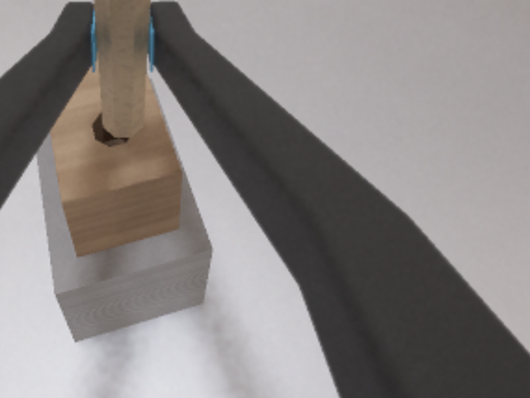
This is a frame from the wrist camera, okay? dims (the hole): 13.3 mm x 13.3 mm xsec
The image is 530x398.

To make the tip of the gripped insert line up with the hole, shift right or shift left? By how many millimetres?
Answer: Left, 3.5 mm

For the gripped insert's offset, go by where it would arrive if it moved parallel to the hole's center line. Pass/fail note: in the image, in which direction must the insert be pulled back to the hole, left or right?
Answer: Left

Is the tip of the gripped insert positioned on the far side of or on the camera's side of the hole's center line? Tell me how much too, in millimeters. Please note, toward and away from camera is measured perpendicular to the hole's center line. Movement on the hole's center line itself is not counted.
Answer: Camera's side, 1.3 mm

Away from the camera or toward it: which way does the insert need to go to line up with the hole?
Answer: away

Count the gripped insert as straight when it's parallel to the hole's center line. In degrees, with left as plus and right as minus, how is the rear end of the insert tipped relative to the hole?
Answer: -2°

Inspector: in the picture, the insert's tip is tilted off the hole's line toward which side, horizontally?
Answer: Left

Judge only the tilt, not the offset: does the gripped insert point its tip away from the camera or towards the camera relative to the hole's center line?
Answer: Away

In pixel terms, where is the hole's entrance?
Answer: (113, 127)

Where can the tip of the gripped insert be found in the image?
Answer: (123, 119)

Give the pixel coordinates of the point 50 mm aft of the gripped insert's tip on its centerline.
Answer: (122, 24)

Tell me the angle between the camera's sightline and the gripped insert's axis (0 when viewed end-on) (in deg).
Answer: 27°

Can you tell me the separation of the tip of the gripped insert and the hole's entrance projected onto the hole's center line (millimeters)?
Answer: 6.0 mm

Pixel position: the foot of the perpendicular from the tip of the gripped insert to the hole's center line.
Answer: (112, 116)

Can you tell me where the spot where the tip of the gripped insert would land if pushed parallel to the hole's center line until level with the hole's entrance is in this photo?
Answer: (124, 129)
